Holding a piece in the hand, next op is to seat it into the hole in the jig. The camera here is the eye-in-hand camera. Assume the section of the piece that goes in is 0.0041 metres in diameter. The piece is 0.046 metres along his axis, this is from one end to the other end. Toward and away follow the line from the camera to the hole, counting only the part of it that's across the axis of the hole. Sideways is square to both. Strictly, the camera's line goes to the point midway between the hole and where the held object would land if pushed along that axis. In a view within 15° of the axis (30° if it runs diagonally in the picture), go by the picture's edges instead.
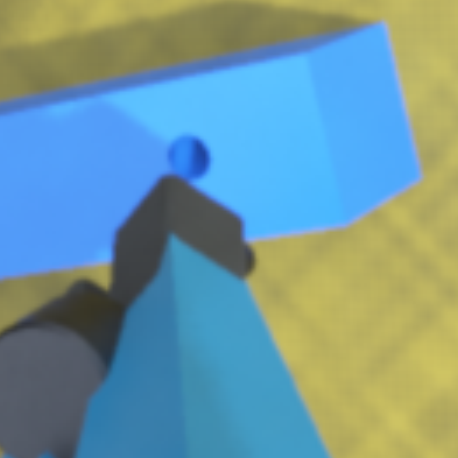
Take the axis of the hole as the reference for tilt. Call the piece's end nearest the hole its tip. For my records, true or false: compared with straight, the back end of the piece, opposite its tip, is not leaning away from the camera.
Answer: True
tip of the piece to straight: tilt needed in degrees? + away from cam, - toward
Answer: -5°
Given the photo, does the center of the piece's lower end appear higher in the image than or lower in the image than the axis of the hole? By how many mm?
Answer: lower, 10.8 mm
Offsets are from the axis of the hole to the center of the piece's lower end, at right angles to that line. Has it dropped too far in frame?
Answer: Yes
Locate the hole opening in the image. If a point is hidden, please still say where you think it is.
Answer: [189, 157]
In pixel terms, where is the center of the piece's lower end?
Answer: [237, 257]
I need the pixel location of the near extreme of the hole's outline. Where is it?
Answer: [207, 147]
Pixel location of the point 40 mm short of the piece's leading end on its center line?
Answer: [71, 376]
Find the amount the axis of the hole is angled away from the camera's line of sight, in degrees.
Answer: 29°
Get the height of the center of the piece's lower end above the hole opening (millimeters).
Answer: 0.3 mm
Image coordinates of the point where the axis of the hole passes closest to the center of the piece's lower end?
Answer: [187, 158]
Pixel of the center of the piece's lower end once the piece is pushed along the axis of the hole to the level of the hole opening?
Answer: [239, 256]
